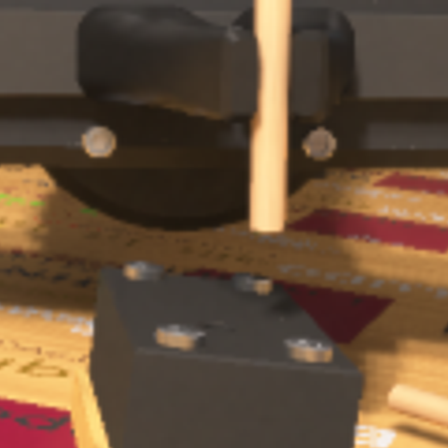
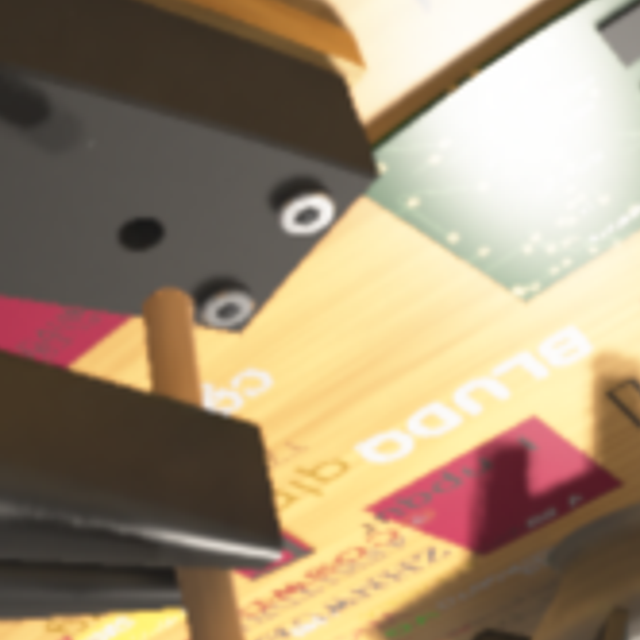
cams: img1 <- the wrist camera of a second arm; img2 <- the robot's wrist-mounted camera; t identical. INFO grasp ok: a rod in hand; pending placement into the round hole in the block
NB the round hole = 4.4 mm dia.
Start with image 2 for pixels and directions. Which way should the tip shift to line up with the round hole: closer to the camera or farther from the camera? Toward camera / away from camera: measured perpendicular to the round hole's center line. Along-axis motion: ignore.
Farther
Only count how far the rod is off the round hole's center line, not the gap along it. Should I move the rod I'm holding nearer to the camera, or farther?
I should move it farther.
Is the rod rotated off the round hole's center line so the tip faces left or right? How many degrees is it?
4.1° right
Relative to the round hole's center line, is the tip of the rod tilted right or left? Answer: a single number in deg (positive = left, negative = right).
-4.1
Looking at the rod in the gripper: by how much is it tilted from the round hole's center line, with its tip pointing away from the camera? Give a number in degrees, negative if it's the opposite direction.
-4.3
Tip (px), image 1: (266, 233)
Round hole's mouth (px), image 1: (218, 326)
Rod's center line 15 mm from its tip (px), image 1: (270, 107)
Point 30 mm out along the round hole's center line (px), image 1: (251, 75)
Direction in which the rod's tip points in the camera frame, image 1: [-0.01, 0.99, 0.16]
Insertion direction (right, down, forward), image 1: [-0.11, 0.98, 0.17]
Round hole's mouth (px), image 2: (140, 234)
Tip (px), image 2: (165, 298)
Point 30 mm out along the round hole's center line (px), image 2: (201, 531)
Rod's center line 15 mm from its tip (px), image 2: (188, 468)
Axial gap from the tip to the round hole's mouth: 11.5 mm
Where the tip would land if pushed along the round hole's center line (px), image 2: (147, 197)
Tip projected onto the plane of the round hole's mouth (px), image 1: (254, 327)
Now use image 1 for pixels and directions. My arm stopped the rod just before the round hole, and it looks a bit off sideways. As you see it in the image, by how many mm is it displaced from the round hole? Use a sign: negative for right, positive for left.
-4.3 mm
